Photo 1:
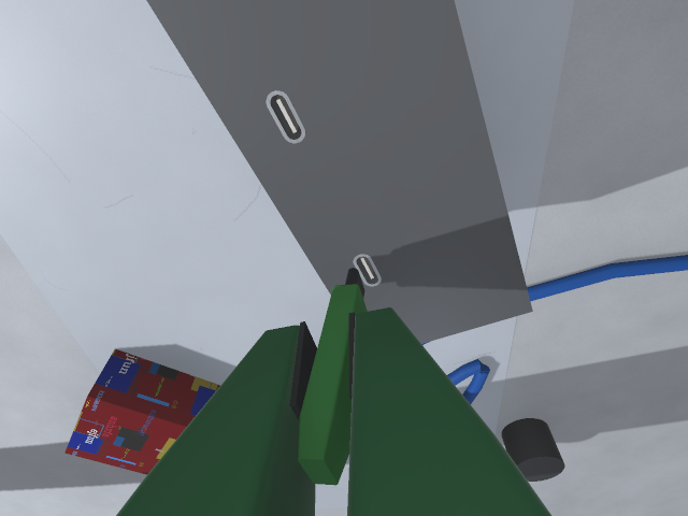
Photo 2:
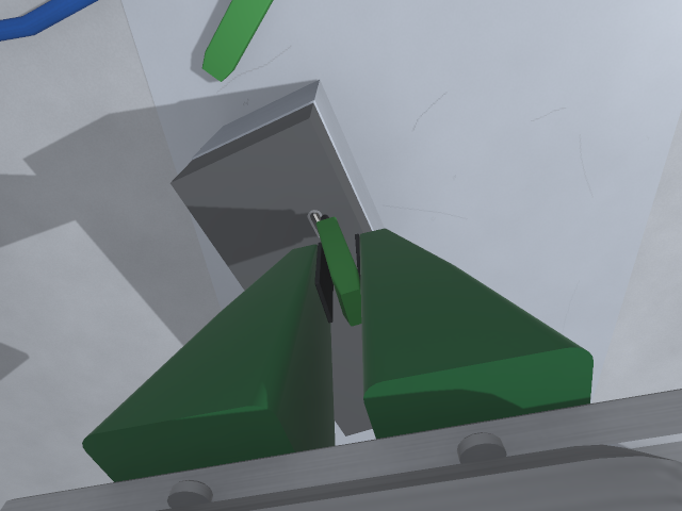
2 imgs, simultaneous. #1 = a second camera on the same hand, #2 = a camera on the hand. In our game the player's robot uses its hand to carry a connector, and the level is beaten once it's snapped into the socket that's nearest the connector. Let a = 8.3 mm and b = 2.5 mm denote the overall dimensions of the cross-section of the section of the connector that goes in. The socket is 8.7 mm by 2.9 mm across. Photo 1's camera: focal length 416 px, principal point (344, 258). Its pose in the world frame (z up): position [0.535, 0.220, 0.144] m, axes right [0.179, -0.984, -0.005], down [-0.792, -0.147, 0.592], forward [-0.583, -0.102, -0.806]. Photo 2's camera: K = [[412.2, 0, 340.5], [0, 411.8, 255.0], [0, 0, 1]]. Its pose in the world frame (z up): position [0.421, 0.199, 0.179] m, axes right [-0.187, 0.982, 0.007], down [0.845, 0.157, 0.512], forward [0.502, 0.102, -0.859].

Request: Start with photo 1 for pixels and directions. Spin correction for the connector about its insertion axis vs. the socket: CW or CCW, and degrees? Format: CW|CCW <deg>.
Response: CCW 10
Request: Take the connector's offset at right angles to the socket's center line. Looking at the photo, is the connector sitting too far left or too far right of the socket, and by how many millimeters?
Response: Too far left, 3 mm
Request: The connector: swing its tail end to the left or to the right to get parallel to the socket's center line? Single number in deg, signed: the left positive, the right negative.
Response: -9
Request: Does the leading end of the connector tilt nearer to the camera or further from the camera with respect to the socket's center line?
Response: nearer
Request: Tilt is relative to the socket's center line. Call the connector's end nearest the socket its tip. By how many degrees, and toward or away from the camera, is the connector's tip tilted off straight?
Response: 3 degrees, toward the camera.
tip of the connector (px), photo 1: (356, 280)
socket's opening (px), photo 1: (367, 270)
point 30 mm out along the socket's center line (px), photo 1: (374, 375)
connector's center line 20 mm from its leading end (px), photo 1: (342, 350)
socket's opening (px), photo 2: (319, 224)
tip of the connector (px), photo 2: (327, 226)
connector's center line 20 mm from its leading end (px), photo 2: (337, 257)
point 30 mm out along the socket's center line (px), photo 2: (314, 280)
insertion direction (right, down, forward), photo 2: [-0.01, -0.51, 0.86]
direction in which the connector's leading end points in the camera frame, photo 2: [-0.16, -0.45, 0.88]
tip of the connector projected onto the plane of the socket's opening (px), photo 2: (327, 222)
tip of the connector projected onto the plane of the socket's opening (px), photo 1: (356, 272)
